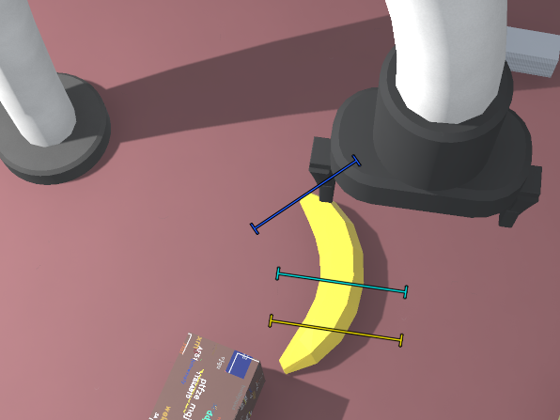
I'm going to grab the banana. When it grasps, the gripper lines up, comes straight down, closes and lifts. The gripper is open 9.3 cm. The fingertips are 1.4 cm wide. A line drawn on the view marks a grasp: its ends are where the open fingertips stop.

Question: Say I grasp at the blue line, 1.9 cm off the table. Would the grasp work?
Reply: No.
